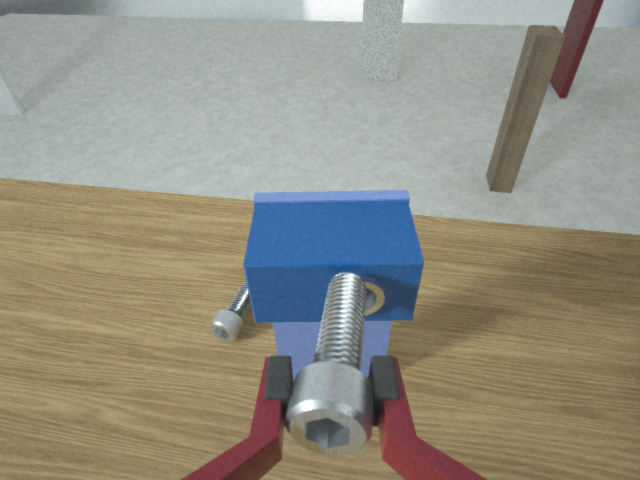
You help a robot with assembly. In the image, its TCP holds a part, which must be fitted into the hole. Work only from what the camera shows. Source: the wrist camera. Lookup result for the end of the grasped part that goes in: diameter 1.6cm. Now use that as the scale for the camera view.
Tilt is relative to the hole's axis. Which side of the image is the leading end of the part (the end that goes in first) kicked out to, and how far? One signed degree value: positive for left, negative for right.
-7°
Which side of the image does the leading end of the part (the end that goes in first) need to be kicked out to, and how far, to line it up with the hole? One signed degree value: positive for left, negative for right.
7°
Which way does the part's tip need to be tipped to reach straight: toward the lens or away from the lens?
Toward the lens, by 10°.
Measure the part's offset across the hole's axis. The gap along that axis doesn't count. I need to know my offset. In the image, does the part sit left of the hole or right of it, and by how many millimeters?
Left of it, 3.9 mm
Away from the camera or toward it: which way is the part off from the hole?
toward
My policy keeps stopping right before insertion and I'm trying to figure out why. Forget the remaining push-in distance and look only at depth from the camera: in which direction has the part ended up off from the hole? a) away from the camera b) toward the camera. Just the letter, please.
b
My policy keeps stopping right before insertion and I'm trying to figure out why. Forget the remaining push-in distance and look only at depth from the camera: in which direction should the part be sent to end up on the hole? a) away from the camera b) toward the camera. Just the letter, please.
a
